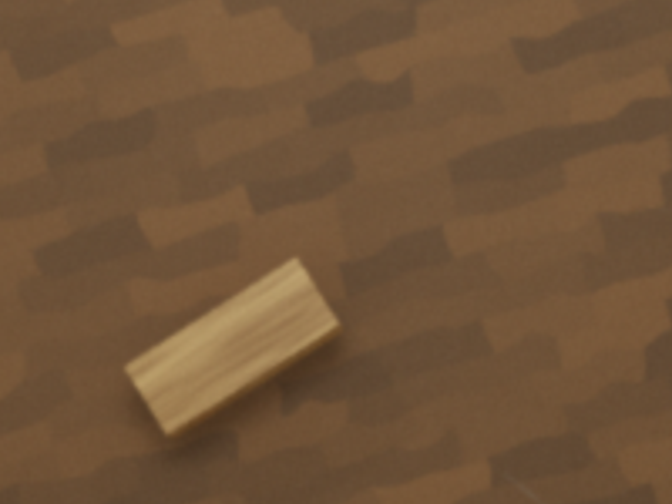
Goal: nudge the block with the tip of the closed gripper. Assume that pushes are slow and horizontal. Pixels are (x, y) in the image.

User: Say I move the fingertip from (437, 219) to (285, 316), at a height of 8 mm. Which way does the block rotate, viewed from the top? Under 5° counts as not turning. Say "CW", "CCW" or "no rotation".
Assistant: no rotation

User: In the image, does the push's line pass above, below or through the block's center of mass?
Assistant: Through it

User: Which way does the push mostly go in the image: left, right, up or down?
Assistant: left
